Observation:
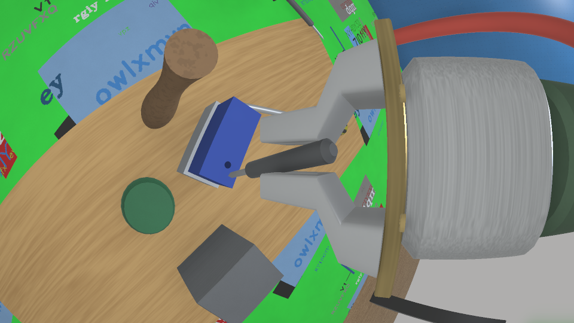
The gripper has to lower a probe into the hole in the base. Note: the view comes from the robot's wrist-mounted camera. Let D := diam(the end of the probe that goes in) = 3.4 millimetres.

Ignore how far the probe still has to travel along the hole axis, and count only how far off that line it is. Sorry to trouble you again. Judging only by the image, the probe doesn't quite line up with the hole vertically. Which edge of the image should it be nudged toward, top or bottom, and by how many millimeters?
Top, 6.4 mm
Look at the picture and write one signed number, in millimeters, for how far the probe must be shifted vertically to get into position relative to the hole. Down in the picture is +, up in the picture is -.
-6.4 mm
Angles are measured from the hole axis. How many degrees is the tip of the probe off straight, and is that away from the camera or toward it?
2°, away from the camera
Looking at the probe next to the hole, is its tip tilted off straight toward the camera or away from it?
Its tip is tilted off away from the camera.
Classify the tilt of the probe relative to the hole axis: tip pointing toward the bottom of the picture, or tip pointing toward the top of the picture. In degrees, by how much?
down, 10 degrees
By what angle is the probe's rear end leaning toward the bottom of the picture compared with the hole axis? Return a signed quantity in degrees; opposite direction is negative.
-10
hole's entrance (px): (227, 164)
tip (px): (228, 175)
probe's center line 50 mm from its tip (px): (279, 163)
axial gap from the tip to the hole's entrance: 1.1 mm
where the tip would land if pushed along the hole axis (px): (227, 175)
